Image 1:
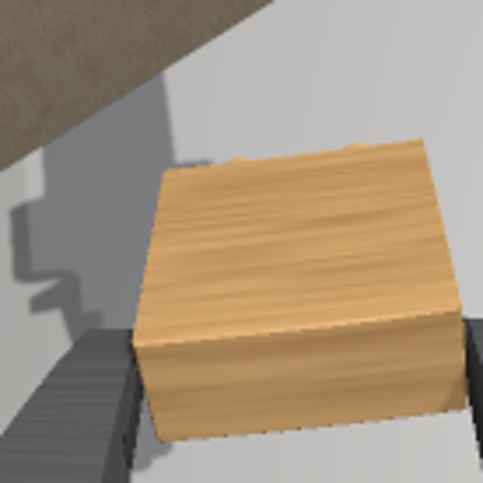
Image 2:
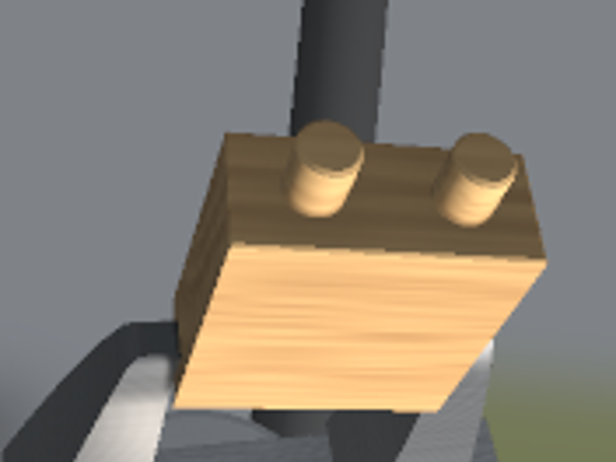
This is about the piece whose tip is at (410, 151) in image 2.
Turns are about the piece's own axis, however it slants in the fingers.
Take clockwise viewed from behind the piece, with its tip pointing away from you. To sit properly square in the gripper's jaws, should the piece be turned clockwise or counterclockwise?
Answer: Clockwise
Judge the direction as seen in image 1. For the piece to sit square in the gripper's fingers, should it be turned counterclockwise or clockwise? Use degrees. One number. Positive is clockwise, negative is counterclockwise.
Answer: +6
